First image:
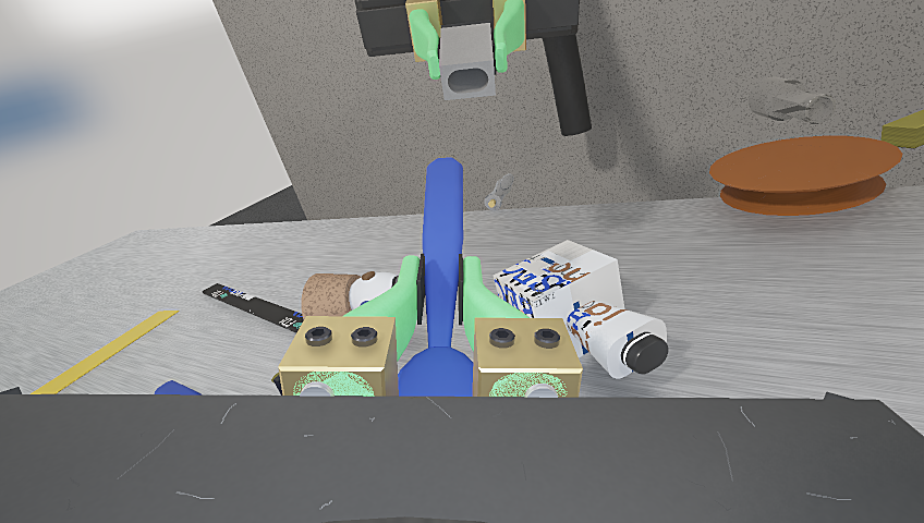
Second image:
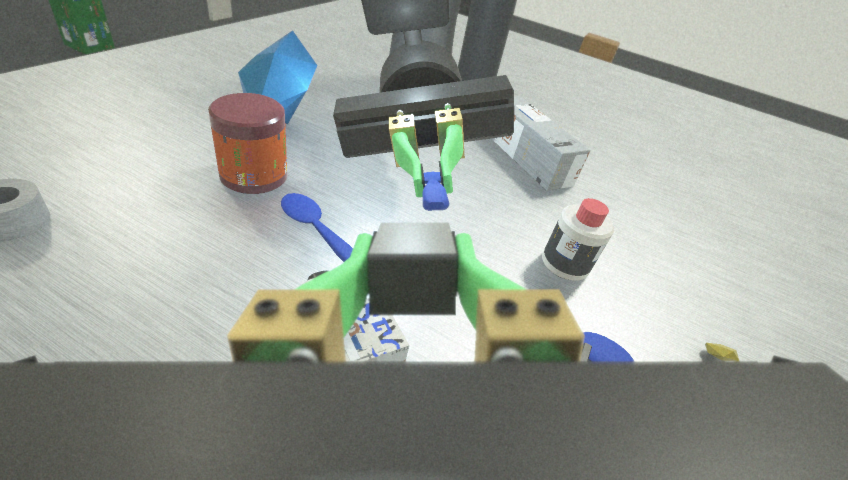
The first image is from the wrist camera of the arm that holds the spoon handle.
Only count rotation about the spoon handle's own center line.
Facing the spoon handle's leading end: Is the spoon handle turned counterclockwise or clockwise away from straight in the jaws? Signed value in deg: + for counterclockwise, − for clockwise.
-5

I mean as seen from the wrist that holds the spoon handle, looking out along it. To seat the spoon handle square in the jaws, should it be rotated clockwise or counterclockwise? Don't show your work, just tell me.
clockwise
